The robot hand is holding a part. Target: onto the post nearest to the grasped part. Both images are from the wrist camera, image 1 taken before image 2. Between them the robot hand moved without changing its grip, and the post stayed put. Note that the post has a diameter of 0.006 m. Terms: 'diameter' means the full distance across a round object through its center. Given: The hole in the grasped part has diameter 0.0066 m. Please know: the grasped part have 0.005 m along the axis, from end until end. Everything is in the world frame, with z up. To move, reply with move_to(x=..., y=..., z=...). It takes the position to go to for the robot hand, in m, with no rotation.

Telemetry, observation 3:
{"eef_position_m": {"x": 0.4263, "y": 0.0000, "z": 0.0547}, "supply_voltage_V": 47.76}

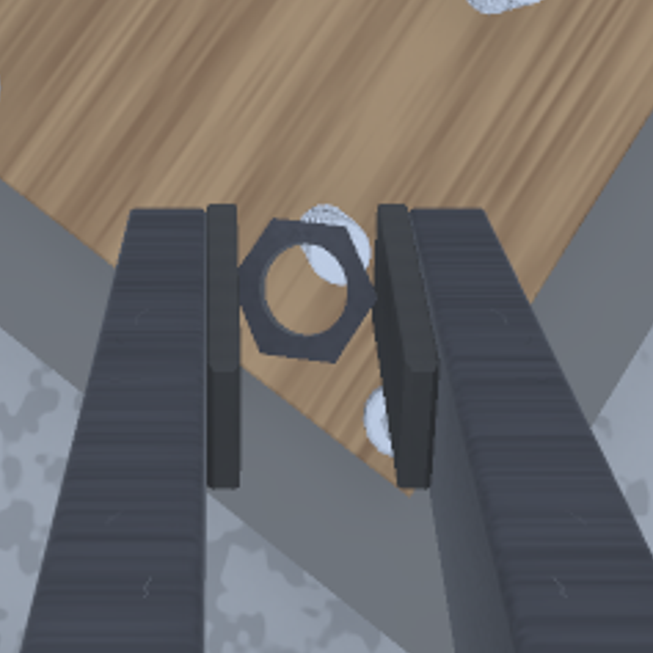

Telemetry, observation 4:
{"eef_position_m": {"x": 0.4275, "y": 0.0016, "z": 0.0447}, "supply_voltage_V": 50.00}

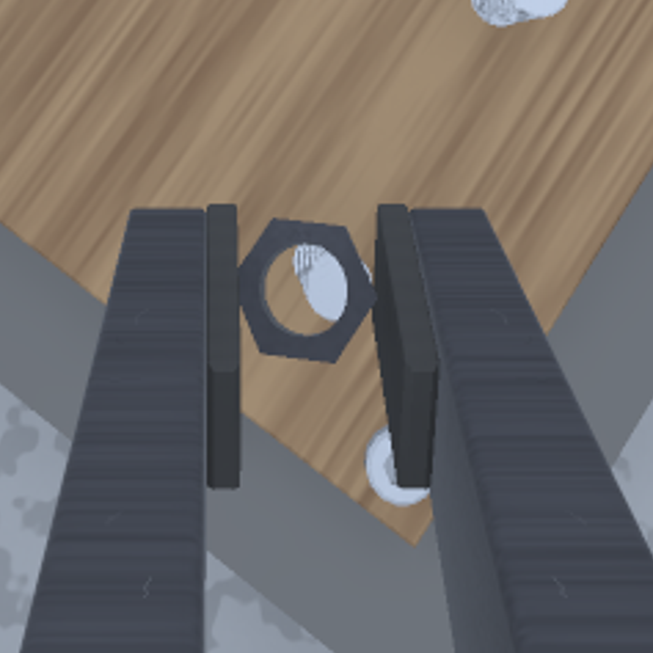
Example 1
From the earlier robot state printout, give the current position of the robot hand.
{"x": 0.4275, "y": 0.0016, "z": 0.0447}
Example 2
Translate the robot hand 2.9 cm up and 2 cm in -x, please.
move_to(x=0.4075, y=0.0016, z=0.0737)
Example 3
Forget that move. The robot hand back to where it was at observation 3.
move_to(x=0.4263, y=0.0000, z=0.0547)
